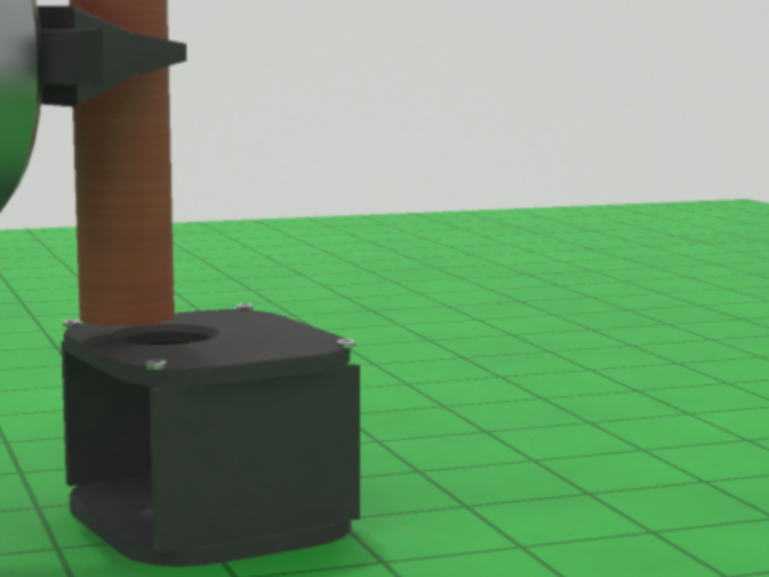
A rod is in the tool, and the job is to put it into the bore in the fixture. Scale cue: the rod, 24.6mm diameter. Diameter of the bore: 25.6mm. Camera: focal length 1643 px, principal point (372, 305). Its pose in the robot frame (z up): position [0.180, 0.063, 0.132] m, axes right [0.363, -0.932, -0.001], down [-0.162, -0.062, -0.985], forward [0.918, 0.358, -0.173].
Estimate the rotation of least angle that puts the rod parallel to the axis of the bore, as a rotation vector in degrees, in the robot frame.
[0, 0, 0]
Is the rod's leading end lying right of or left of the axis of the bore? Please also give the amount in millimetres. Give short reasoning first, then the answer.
Tip at (127, 317), bore at (164, 334)
Gap along the axis ≈ 5.7 mm
Pushed straight in, it lands at (127, 339)
Its miss has a component of 37.2 px left
Scale that way ≈ 3.85 px/mm
Offset = 37.2 / 3.85 = 9.7 mm
Answer: 9.7 mm left
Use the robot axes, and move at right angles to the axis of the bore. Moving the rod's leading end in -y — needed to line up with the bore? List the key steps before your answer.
Move right ≈ 9.7 mm, along [0.49, -0.87, 0.00]
Move away from the camera ≈ 6.0 mm, along [0.87, 0.49, 0.00]
y: 9.7 × -0.87 + 6.0 × 0.49 = -5.5 mm
Answer: Yes
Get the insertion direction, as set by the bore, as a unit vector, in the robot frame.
[0.00, 0.00, -1.00]
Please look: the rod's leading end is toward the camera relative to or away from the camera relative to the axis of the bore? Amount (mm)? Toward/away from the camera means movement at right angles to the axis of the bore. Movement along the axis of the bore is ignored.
6.0 mm toward
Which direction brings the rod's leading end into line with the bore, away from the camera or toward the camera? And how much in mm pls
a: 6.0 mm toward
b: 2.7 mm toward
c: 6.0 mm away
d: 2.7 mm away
c
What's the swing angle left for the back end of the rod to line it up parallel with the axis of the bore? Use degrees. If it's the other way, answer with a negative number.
0
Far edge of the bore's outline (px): (164, 325)
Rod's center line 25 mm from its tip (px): (124, 221)
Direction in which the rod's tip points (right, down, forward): [0.00, 0.98, 0.17]
